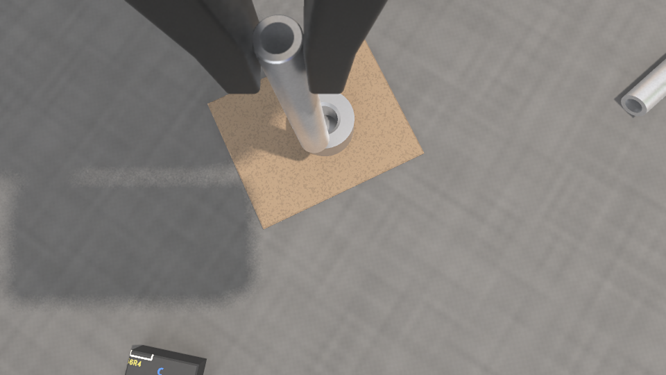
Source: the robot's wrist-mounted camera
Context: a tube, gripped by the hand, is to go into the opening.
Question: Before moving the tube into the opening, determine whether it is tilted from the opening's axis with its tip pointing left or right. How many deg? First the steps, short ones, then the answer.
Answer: Tip at (314, 138)
50 mm back along its center line: (295, 88)
If it were straight, that would be at (302, 91)
The difference has a component of 6.4 px left
At about 3.55 px/mm, that's 6.4 / 3.55 = 1.8 mm
Its top leans asin(1.8 / 50) = 2° that way, so its tip points right
Final answer: Right, 2°
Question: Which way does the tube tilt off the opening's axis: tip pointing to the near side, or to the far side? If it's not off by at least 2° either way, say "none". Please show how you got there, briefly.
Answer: Tip at (314, 138)
50 mm back along its center line: (295, 88)
If it were straight, that would be at (302, 91)
The difference has a component of 4.3 px to the far side
At about 3.39 px/mm, that's 4.3 / 3.39 = 1.3 mm
Its top leans asin(1.3 / 50) = 1° that way, so its tip points to the near side
Final answer: none
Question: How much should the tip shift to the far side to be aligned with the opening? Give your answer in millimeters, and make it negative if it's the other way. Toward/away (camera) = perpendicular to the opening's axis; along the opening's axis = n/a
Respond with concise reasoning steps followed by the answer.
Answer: Tip at (314, 138), opening at (323, 118)
Gap along the axis ≈ 11.3 mm
Pushed straight in, it lands at (316, 145)
Its miss has a component of 25.4 px to the near side
Scale that way ≈ 2.32 px/mm
Offset = 25.4 / 2.32 = 10.9 mm
Final answer: 10.9
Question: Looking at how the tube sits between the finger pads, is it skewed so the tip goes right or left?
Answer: Right
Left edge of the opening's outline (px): (309, 121)
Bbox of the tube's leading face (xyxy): [299, 124, 329, 153]
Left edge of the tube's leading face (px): (299, 141)
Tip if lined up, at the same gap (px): (322, 109)
